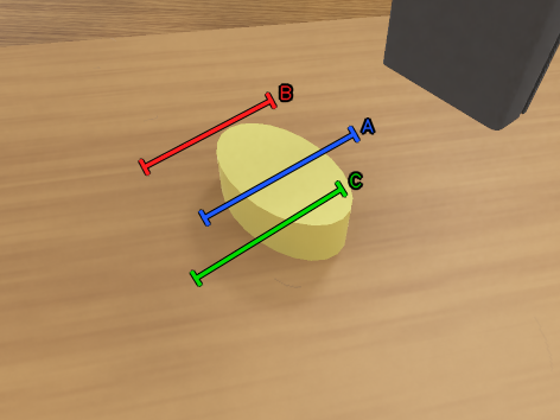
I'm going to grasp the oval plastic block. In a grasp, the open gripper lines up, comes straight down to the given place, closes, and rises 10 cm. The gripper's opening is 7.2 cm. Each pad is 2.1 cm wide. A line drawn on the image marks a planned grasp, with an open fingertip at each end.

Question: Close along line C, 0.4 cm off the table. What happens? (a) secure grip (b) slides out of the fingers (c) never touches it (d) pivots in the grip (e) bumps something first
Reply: a
